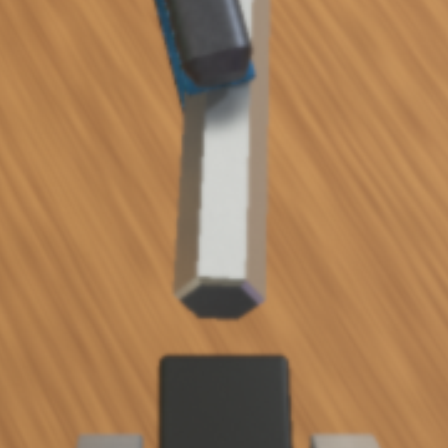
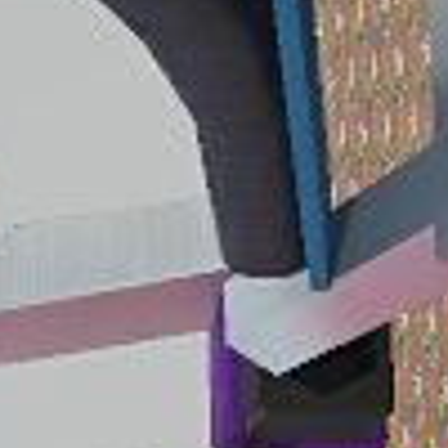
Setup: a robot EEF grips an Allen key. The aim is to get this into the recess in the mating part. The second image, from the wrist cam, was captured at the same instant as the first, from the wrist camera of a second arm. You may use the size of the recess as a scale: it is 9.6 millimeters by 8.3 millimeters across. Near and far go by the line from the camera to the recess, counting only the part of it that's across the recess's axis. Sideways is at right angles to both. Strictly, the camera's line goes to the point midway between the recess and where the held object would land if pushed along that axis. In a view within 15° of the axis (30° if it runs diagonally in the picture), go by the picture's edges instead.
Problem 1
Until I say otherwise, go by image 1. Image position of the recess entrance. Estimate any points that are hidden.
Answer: (221, 369)

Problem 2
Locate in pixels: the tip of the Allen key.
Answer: (219, 302)

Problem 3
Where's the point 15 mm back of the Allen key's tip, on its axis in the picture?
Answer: (223, 174)

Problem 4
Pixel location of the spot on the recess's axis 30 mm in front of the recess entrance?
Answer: (214, 93)

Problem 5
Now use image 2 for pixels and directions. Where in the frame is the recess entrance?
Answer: (323, 337)

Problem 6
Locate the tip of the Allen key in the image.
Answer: (272, 316)

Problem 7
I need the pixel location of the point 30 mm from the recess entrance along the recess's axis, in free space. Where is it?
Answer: (383, 228)

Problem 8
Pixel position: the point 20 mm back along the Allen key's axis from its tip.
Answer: (363, 264)

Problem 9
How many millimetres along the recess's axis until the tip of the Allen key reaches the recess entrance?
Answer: 5.3 mm

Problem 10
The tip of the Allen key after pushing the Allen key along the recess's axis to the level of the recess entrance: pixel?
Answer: (265, 333)

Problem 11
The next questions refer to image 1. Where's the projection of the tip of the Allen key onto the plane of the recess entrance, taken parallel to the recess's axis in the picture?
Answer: (220, 356)

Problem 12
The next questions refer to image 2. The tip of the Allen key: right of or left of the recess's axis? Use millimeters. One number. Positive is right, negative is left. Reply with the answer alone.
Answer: -4.2

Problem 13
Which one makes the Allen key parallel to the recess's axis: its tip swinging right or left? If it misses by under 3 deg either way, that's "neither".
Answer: right

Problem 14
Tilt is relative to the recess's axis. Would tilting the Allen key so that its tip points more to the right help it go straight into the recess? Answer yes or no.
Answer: yes

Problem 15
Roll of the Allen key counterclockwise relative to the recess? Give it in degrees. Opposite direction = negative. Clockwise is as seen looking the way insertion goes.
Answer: 0

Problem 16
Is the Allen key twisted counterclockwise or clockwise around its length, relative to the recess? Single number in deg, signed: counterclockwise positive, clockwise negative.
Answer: 0
